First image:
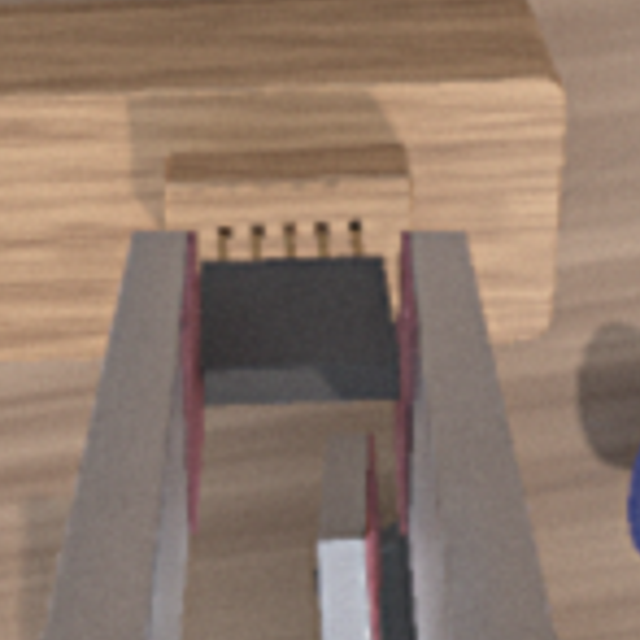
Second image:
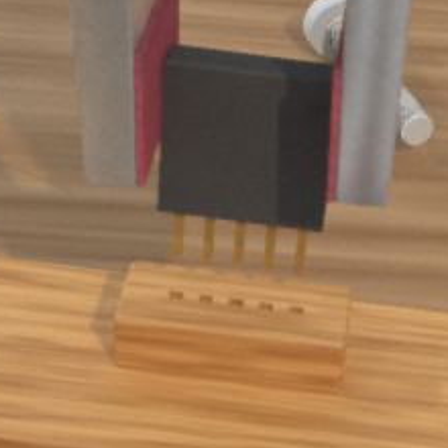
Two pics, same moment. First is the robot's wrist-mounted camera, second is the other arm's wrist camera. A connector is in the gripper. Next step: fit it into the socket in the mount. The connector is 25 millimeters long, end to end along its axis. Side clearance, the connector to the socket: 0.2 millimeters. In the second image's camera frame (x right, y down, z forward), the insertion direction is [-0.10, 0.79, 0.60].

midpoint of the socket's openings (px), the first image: (290, 230)
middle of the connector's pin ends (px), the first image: (288, 237)
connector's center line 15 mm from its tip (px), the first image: (296, 320)
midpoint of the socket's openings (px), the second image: (236, 301)
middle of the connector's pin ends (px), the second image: (237, 265)
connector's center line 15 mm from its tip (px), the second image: (247, 149)
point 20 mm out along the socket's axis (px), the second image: (249, 148)
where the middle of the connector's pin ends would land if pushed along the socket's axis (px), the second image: (235, 293)
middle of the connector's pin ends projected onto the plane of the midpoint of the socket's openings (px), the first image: (287, 217)

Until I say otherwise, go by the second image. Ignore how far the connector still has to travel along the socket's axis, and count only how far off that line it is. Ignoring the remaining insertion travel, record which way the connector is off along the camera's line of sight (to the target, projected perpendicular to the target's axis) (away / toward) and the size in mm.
Away, 1.6 mm

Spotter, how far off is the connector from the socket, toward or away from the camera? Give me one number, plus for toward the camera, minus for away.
-1.6 mm

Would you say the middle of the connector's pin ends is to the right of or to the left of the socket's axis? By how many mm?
0.2 mm left

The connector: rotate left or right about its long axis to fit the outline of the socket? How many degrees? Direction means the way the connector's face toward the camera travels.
0.6° right

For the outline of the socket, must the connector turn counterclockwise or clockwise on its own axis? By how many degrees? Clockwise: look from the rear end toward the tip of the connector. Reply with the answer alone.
0.6° counterclockwise
